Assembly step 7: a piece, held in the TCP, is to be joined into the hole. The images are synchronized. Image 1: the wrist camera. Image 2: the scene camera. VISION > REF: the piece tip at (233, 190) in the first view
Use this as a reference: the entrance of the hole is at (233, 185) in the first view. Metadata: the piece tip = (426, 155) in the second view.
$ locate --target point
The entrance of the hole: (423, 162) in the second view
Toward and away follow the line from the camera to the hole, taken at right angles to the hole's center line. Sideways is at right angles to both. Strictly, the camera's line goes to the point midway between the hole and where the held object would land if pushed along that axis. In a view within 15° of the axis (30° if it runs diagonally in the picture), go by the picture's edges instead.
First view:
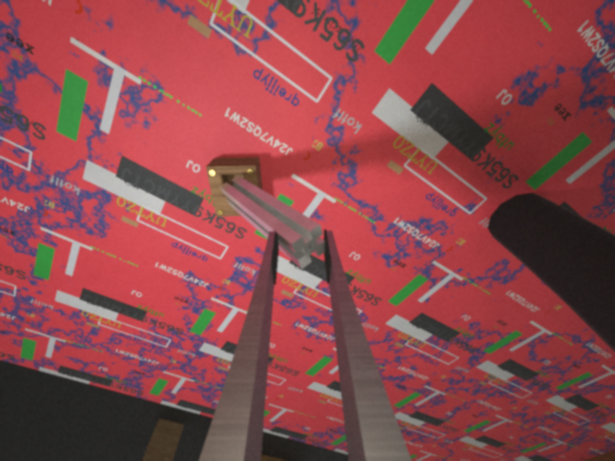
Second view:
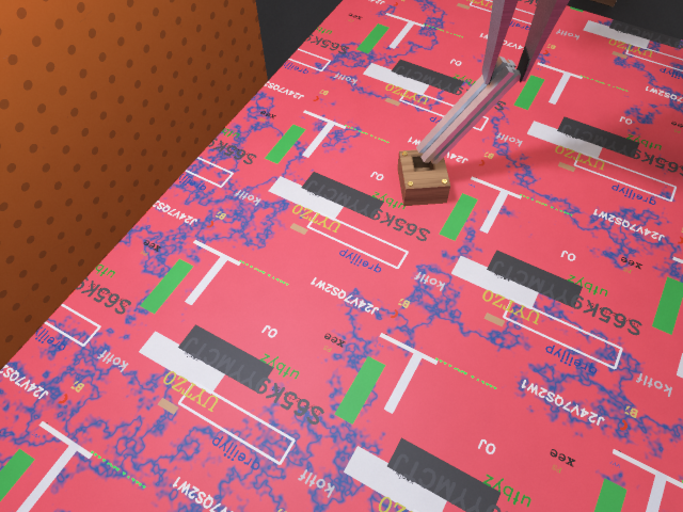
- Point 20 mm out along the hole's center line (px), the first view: (229, 193)
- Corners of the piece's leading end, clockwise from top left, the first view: (219, 186), (238, 175), (247, 194), (229, 204)
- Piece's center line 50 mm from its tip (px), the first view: (256, 207)
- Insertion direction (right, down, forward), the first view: [-0.01, -0.52, 0.86]
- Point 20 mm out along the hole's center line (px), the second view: (425, 149)
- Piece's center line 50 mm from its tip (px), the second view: (458, 122)
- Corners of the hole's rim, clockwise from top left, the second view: (412, 155), (431, 154), (434, 169), (415, 170)
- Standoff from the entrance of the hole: 0.011 m
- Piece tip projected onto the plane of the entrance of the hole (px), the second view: (425, 162)
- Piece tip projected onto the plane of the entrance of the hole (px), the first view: (236, 185)

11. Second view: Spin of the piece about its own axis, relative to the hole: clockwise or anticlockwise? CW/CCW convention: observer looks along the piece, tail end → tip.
Anticlockwise

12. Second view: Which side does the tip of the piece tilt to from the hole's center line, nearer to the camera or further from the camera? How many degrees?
Nearer, 13°

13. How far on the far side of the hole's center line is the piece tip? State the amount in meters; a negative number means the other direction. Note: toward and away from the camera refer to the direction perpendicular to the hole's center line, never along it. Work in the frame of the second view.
0.000

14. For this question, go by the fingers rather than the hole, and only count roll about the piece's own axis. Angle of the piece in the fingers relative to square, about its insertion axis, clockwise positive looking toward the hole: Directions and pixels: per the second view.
-18°

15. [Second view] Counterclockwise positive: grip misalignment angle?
+18°

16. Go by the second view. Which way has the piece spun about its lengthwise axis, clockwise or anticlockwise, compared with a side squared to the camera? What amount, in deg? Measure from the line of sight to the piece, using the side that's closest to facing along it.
Clockwise, 35°

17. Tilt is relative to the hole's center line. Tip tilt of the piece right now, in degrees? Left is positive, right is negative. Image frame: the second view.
+30°

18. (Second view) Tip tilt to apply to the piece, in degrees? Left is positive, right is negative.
-30°

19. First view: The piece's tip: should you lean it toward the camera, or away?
toward

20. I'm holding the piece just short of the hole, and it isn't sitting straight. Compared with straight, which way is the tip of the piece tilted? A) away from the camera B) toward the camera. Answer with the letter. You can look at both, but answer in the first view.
A
